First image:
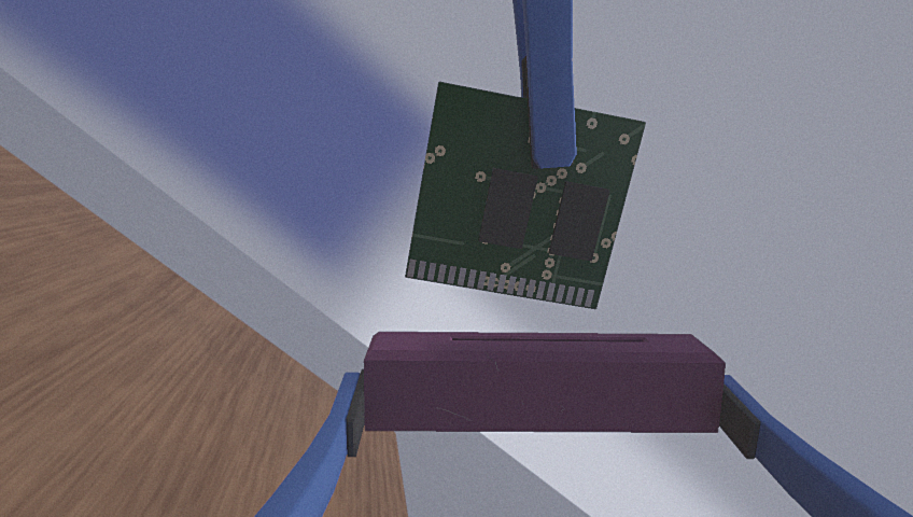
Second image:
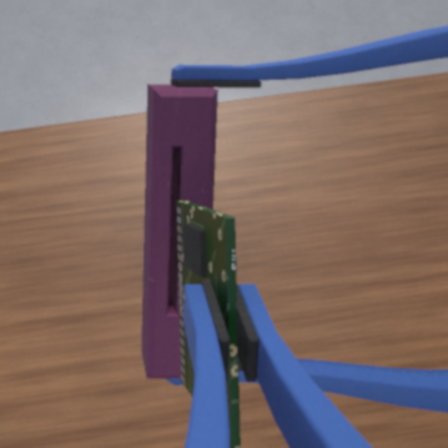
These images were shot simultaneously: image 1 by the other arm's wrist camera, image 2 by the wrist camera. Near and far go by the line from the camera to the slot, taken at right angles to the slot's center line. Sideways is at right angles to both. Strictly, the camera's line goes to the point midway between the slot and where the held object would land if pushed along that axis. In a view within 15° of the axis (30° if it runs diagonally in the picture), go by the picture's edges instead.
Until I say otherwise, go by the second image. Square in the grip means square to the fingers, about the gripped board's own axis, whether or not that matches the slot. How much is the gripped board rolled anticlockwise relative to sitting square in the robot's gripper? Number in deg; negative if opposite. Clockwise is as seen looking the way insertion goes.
1

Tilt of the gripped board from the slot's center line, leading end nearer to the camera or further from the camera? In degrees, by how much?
7° further

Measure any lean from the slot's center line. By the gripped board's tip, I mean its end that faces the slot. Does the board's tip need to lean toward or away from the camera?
It needs to lean toward the camera.

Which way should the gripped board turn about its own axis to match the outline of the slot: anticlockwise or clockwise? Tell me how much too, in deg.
1° clockwise

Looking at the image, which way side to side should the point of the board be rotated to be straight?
Right

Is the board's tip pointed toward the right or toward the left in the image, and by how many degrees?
Toward the left, 8°

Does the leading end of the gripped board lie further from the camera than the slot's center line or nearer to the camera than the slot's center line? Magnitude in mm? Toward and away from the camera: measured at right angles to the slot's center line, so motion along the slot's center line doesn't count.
9.4 mm further

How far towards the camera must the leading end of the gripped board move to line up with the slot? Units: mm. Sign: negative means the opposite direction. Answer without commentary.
9.4
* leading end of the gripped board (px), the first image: (501, 292)
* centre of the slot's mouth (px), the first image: (548, 338)
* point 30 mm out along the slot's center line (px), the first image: (555, 191)
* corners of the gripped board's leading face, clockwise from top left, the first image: (405, 275), (593, 307), (595, 309), (405, 278)
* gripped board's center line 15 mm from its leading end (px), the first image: (517, 220)
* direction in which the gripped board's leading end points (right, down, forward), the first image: [-0.18, 0.95, 0.26]
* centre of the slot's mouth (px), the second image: (174, 232)
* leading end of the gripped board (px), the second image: (182, 290)
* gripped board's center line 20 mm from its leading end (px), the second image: (205, 311)
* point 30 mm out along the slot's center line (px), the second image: (196, 279)
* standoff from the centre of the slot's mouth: 9.7 mm
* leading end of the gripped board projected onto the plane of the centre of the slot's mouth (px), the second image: (176, 274)
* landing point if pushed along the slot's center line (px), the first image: (499, 339)

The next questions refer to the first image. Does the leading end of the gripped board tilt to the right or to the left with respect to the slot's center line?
left

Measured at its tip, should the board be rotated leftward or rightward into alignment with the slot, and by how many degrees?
Rightward, 10°

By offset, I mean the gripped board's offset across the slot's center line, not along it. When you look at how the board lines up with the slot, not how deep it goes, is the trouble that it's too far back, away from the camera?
No

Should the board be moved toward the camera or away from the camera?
away from the camera
